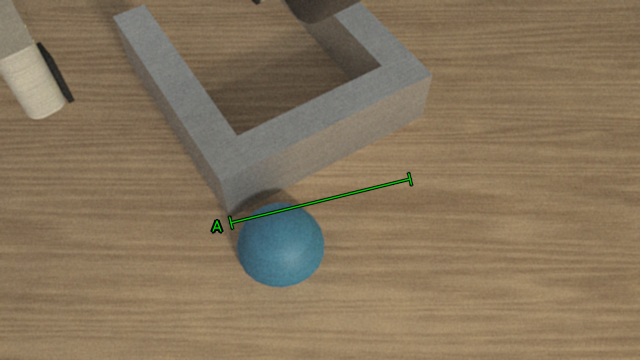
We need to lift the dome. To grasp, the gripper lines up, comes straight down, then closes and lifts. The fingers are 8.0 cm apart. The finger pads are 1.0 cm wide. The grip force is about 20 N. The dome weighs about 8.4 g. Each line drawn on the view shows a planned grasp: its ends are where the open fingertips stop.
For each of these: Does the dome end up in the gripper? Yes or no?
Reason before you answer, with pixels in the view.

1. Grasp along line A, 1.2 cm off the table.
Open fingertips: [231, 222] and [410, 179]
Way in: clear.
The fingers overlap it by 0.6 cm from their tips.
They meet a corner or a slope.
That's too steep for friction to hold.
Answer: No
